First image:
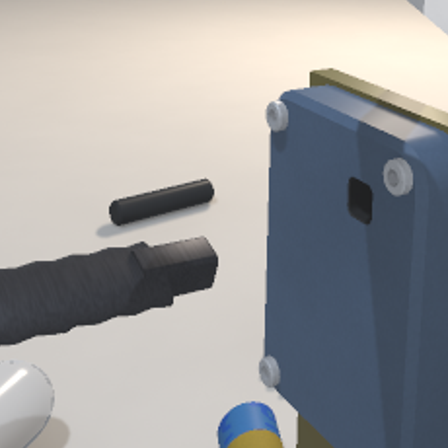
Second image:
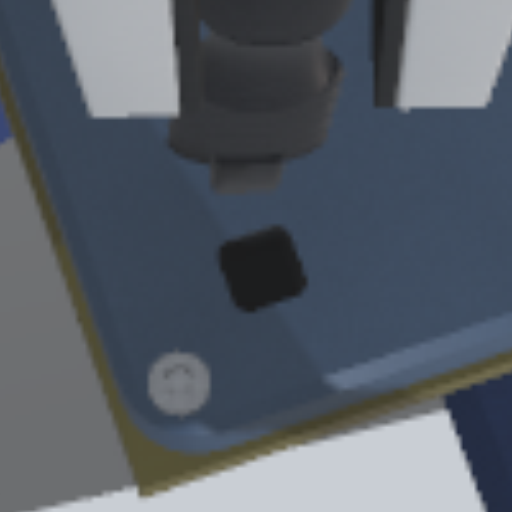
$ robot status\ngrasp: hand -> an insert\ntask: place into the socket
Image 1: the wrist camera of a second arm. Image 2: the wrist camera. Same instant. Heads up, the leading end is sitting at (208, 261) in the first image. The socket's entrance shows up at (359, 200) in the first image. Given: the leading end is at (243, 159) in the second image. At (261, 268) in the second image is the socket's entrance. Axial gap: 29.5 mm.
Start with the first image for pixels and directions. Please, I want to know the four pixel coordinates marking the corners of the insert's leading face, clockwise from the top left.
(203, 233), (220, 258), (212, 290), (196, 265)
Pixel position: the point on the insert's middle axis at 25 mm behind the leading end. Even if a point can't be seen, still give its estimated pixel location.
(33, 299)
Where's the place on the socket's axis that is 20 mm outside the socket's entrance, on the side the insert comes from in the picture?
(259, 226)
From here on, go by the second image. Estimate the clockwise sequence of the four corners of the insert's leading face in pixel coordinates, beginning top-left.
(206, 127), (276, 123), (280, 192), (210, 195)
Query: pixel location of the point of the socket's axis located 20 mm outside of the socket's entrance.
(266, 214)
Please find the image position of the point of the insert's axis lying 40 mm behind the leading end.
(264, 36)
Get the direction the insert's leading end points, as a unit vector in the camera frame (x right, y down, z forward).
[-0.03, 0.12, 0.99]
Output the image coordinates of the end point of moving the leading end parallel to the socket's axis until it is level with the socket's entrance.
(239, 244)
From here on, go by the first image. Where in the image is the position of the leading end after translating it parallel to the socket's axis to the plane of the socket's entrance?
(363, 219)
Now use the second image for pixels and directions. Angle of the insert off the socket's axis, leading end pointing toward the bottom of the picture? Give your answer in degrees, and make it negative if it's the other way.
-3
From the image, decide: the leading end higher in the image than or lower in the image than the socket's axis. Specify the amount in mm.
higher, 2.4 mm
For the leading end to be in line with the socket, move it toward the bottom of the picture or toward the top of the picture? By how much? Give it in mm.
down, 2.4 mm
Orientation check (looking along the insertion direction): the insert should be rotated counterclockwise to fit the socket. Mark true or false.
True
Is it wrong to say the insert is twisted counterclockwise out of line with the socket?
Yes
